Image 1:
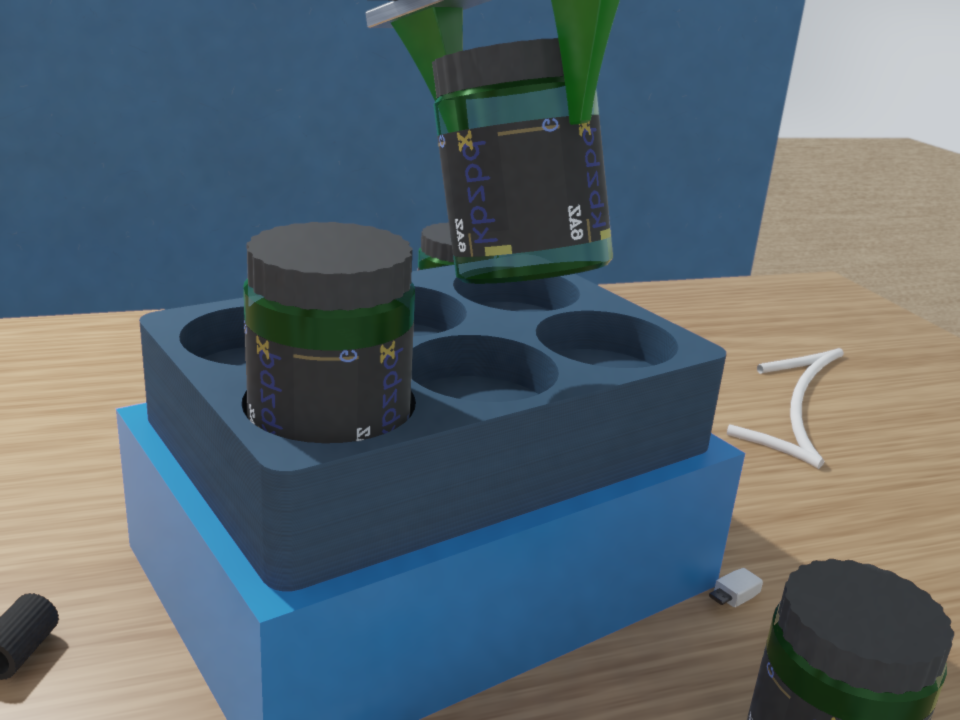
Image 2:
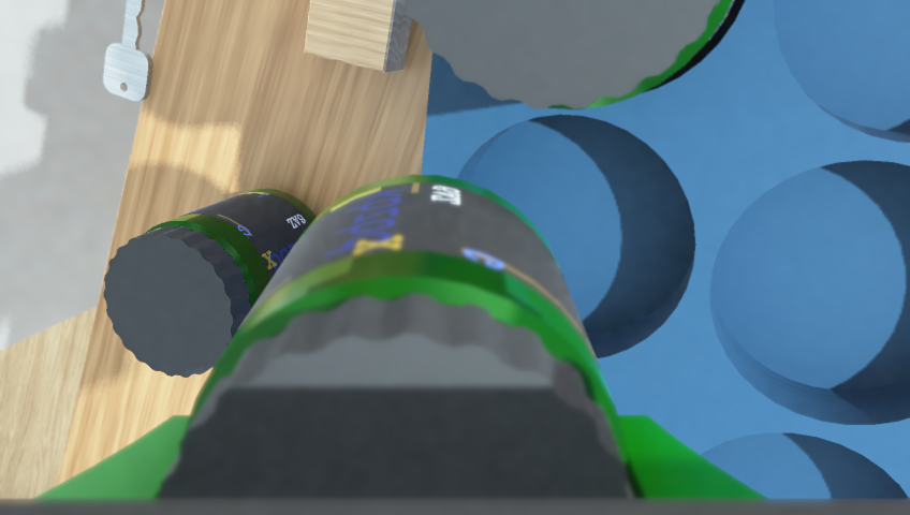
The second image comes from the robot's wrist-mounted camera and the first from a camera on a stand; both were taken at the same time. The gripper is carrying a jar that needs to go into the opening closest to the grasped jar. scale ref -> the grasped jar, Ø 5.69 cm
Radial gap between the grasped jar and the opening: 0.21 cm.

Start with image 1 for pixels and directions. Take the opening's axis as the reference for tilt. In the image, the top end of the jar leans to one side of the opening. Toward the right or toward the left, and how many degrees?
Toward the left, 12°
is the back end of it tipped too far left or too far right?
left
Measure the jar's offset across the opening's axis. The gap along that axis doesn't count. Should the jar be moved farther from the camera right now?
Yes
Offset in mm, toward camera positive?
11.0 mm
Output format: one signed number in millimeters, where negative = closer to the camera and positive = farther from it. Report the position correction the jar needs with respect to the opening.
11.0
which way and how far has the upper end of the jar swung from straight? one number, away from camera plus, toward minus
+14°
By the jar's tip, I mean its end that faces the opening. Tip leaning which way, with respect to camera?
Toward the camera.
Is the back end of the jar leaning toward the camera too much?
No
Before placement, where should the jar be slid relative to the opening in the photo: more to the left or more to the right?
It should be slid more to the left.
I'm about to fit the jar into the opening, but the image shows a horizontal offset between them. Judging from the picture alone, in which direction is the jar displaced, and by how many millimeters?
Right, 16.9 mm.
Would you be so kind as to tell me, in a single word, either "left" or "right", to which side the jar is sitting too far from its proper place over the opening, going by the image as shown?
right
